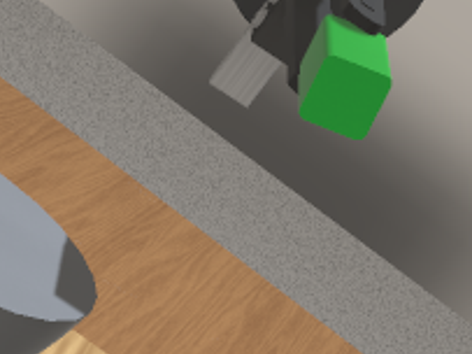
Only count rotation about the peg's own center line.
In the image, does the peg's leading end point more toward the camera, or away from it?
Toward
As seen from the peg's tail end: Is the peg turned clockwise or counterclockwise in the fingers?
Clockwise
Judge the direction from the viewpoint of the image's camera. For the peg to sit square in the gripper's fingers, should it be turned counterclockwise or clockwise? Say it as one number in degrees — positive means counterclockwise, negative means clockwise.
-12
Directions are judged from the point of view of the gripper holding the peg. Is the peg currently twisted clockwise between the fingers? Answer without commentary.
Yes
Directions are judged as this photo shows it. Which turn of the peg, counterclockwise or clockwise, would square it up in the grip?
Clockwise
